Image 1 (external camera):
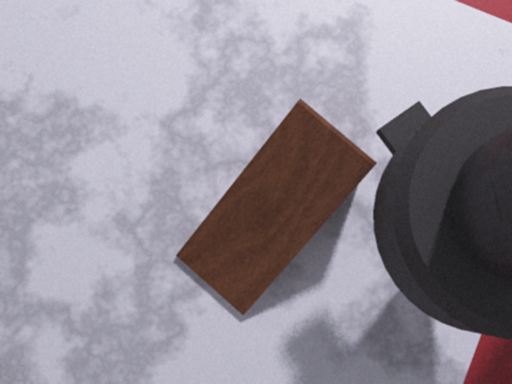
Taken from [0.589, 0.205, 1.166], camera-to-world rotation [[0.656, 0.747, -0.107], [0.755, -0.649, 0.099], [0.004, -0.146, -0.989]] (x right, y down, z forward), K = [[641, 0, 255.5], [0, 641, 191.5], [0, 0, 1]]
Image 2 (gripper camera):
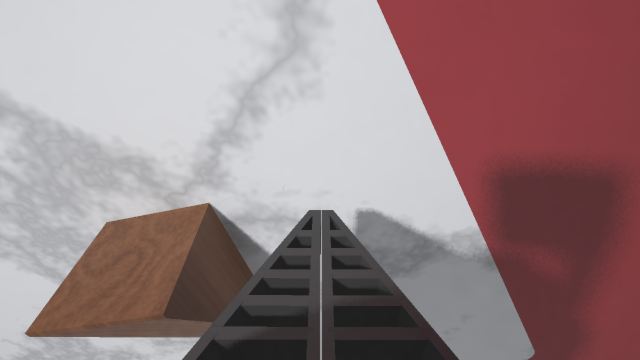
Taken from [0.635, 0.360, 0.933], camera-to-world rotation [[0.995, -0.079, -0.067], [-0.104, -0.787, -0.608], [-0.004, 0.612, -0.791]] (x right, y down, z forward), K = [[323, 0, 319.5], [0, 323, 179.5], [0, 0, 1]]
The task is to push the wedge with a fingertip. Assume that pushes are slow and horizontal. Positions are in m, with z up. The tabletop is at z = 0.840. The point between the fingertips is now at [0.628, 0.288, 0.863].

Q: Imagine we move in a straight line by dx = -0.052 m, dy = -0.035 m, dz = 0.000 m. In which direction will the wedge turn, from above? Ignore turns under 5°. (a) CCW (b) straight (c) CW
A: b

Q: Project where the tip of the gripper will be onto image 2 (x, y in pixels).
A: [196, 300]

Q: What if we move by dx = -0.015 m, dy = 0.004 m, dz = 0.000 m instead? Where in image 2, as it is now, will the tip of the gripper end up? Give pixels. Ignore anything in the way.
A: [270, 222]

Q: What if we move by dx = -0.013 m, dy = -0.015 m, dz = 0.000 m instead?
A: [286, 263]

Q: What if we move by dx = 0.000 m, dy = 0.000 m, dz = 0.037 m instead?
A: [320, 355]

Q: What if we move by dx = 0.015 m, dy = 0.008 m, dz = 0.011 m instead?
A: [376, 233]

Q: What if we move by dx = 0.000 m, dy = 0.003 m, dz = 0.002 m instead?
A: [319, 225]

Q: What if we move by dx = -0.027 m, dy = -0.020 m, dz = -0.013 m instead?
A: [257, 243]

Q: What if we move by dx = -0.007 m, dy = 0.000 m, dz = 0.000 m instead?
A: [298, 230]
